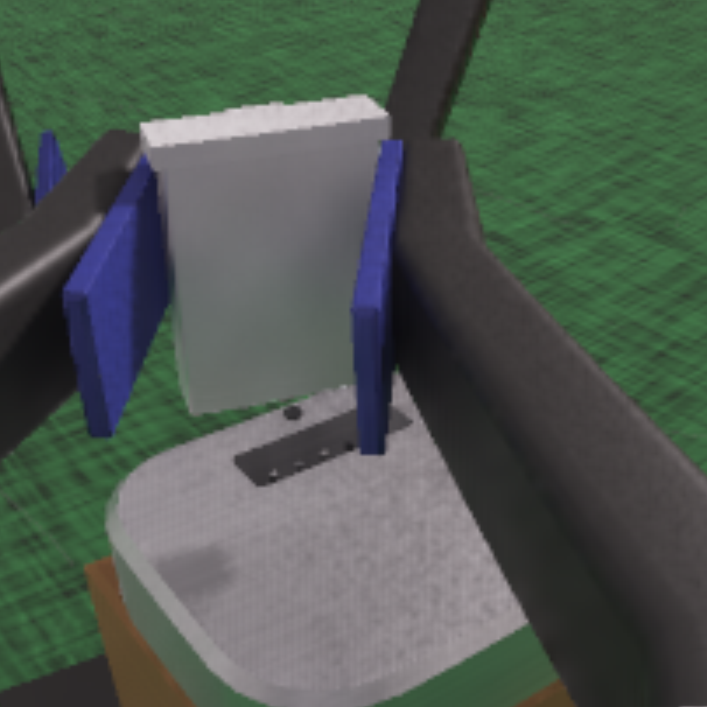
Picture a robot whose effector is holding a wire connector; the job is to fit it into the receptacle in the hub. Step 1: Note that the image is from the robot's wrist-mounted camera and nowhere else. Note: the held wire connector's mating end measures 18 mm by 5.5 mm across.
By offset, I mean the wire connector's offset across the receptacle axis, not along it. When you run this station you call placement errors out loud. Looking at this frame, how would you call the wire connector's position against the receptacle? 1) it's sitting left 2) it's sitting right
1
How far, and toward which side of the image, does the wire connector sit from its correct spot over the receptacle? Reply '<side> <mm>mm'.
left 3mm
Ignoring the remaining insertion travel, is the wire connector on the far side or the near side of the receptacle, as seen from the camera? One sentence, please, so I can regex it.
It is on the near side.
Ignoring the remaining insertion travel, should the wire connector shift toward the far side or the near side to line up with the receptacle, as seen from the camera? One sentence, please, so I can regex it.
It should shift toward the far side.
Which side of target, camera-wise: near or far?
Near.
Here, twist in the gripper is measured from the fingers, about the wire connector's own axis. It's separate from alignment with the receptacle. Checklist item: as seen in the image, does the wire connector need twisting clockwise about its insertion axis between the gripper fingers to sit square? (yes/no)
Yes
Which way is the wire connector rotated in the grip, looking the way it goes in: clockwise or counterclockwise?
counterclockwise
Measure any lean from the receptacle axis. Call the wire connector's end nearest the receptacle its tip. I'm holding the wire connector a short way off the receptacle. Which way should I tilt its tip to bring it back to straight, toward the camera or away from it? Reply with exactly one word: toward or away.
away
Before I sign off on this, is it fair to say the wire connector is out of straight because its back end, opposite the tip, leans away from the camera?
Yes
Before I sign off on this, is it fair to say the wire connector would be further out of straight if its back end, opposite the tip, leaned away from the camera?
Yes
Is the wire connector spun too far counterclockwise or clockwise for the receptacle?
Clockwise
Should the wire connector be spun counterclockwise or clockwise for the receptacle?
Counterclockwise
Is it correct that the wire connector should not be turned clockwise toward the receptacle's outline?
Yes
